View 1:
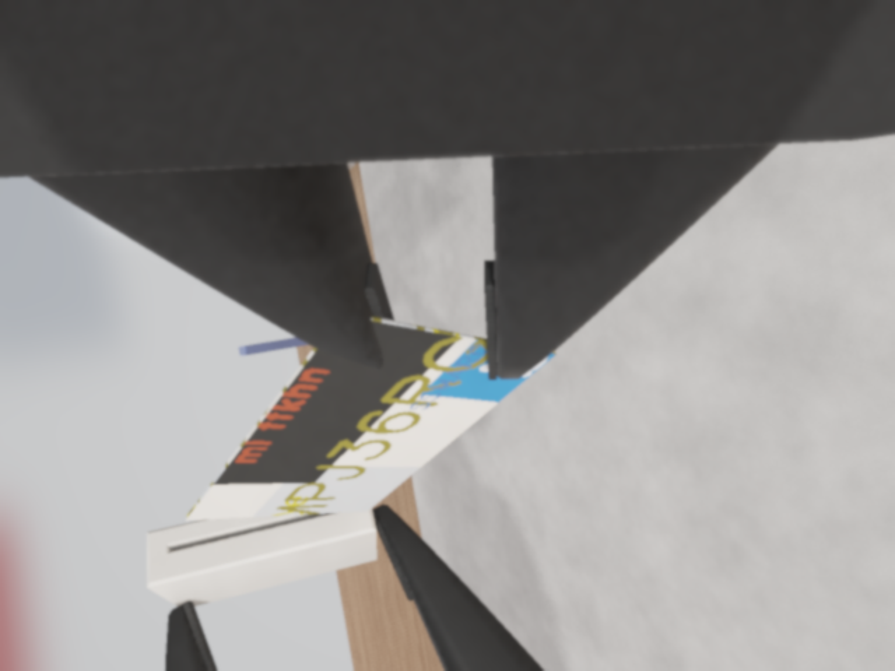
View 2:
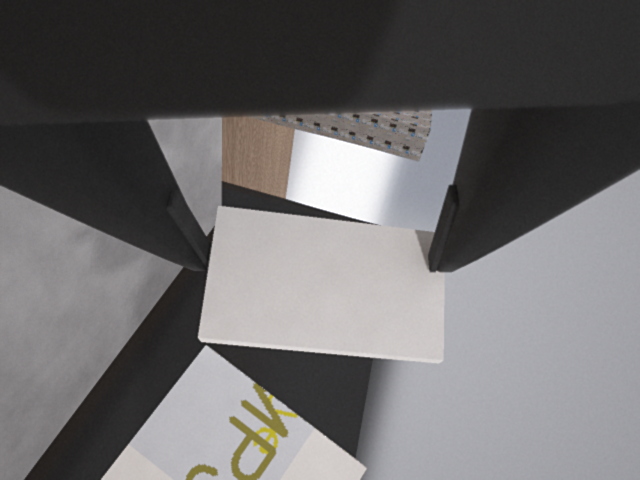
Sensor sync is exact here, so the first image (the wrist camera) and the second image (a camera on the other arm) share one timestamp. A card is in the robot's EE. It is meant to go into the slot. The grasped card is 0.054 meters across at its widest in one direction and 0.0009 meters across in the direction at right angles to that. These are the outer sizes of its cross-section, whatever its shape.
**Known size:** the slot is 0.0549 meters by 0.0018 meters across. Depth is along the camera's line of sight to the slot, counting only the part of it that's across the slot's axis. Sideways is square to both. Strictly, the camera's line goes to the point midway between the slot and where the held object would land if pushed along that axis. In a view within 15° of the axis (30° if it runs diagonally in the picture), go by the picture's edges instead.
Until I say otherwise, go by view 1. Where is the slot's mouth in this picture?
(264, 526)
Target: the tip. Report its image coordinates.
(285, 514)
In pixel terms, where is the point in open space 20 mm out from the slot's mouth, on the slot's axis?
(252, 504)
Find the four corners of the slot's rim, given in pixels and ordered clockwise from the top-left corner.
(170, 545), (352, 502), (353, 508), (170, 551)
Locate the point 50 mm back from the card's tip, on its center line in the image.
(373, 426)
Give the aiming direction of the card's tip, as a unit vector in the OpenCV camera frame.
[-0.56, 0.57, 0.59]
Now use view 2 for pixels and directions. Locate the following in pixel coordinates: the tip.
(285, 405)
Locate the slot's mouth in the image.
(317, 352)
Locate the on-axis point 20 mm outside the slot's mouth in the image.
(311, 427)
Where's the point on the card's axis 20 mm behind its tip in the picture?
(238, 472)
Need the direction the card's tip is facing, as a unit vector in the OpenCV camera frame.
[0.59, -0.77, 0.24]
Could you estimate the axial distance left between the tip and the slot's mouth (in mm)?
15 mm
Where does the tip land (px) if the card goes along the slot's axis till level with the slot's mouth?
(290, 349)
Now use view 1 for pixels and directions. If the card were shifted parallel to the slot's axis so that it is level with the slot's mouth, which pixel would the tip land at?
(291, 529)
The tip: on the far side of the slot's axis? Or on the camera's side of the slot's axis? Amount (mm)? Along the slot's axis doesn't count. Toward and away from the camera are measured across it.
Camera's side, 5 mm
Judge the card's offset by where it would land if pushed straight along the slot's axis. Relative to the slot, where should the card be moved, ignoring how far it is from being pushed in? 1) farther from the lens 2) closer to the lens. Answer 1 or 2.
1
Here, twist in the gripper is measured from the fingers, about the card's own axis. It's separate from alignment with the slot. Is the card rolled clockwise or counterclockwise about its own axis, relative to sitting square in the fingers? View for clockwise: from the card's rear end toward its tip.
Counterclockwise
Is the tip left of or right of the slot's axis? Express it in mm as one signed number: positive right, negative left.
7
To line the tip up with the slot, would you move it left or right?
Left
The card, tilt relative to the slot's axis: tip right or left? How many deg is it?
Left, 30 deg
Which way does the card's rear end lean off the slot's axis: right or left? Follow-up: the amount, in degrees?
Right, 30 deg
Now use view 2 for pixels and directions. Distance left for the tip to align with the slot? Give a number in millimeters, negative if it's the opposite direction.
-7
